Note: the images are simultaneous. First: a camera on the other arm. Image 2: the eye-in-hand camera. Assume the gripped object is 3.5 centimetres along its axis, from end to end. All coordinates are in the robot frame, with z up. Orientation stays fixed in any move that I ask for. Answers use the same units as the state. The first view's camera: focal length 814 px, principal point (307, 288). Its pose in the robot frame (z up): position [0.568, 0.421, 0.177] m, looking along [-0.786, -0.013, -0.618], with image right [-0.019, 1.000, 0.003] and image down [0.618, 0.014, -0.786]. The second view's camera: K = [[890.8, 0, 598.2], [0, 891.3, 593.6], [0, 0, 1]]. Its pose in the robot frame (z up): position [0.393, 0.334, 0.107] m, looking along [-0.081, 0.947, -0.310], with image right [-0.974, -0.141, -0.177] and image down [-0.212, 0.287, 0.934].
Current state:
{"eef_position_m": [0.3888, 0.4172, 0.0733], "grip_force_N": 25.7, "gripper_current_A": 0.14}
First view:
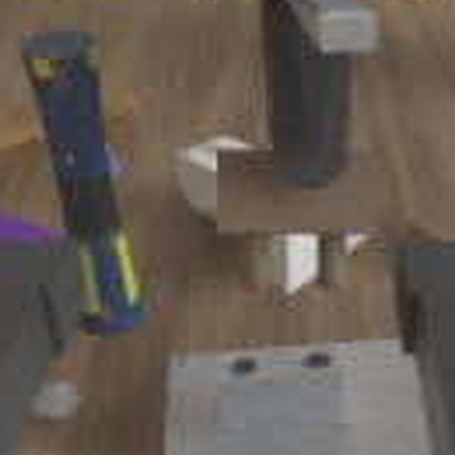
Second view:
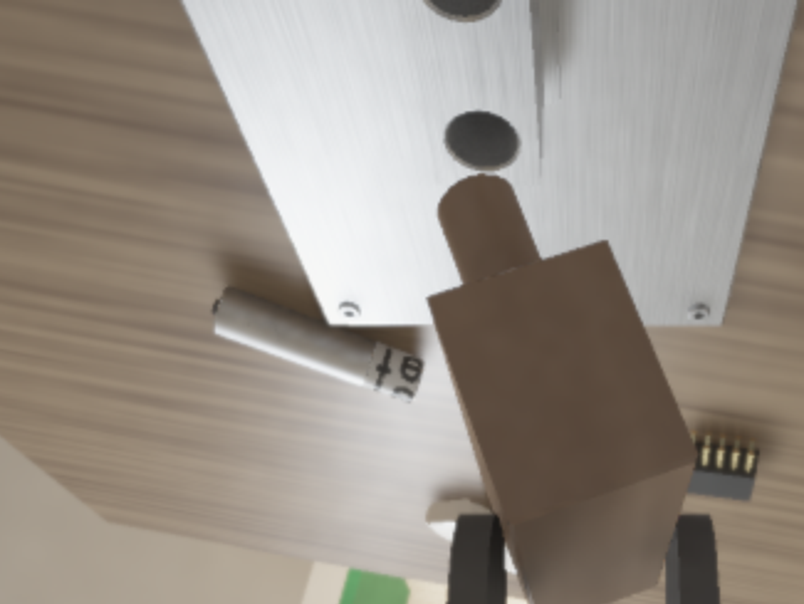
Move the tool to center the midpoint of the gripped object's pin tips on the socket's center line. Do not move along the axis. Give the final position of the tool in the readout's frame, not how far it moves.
[0.3911, 0.4129, 0.0736]
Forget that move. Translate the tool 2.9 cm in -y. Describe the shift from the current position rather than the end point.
[0.0000, -0.0290, 0.0000]
